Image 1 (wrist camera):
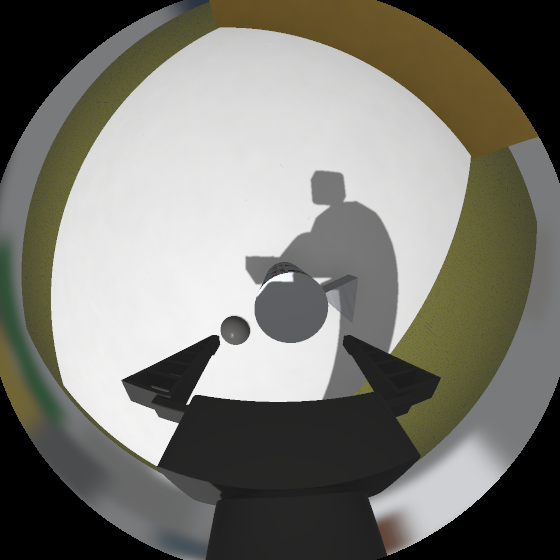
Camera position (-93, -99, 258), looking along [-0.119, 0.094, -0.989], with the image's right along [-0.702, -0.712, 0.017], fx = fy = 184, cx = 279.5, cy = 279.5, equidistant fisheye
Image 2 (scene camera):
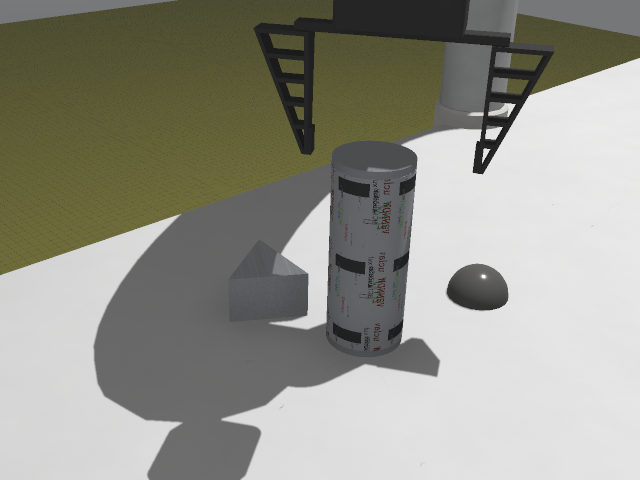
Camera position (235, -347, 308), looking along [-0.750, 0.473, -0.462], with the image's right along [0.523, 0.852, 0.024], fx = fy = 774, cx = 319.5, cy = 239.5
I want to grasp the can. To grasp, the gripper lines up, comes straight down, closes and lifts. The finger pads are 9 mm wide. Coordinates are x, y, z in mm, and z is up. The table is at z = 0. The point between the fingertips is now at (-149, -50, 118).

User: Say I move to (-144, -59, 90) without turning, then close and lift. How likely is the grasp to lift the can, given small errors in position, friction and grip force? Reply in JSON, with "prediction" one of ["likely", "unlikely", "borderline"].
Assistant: {"prediction": "unlikely"}
